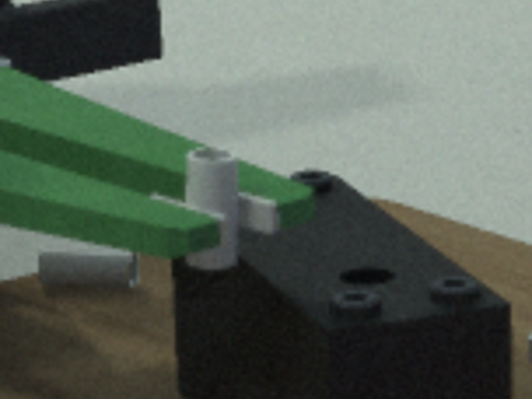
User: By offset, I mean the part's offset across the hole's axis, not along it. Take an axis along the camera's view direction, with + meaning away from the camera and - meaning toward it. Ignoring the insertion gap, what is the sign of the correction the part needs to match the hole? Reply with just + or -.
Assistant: +

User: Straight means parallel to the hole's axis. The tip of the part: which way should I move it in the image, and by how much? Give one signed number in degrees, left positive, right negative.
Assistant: -2.9°

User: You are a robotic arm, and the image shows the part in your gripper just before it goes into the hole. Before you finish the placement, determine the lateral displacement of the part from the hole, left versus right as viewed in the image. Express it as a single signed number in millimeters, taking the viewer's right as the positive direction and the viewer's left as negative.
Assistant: -19.3 mm
